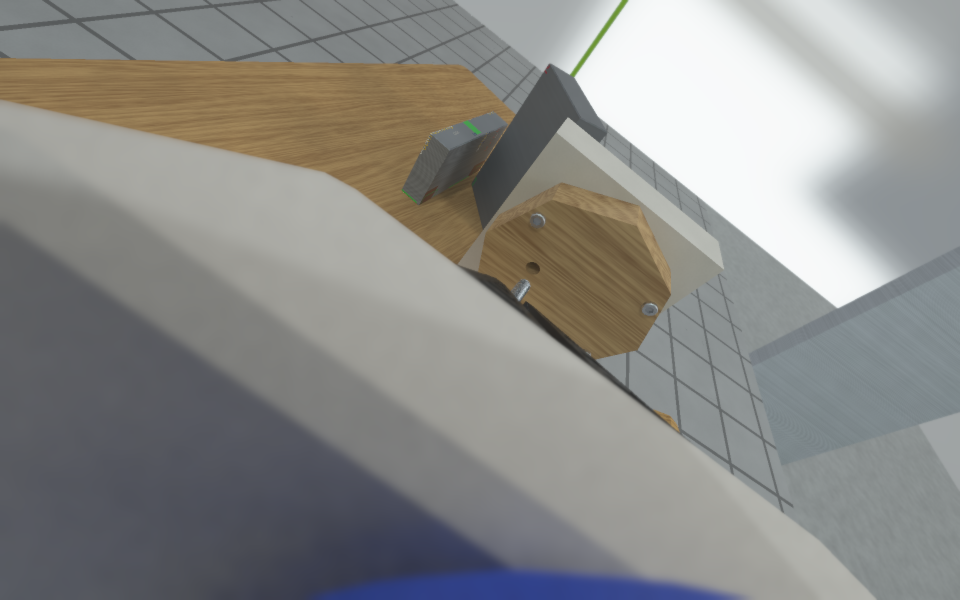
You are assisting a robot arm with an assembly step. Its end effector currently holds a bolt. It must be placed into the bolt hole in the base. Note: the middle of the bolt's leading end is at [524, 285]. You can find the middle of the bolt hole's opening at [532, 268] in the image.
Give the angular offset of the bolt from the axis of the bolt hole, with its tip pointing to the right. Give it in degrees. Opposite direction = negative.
5.6

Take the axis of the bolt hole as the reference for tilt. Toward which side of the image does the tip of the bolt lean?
Right
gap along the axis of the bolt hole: 12.7 mm

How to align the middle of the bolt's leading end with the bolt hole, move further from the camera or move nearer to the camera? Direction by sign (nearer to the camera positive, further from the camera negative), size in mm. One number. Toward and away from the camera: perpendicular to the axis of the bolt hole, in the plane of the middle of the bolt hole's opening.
1.3

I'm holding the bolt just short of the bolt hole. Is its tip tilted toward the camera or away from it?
Away from the camera.

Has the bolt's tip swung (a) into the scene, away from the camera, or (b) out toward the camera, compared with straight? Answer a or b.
a
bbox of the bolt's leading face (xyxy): [517, 279, 530, 291]
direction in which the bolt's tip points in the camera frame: [0.38, -0.42, 0.82]
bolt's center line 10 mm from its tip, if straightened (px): [518, 297]
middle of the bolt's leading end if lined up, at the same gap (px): [525, 283]
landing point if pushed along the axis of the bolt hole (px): [531, 270]
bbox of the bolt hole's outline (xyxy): [525, 262, 540, 274]
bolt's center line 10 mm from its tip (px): [517, 294]
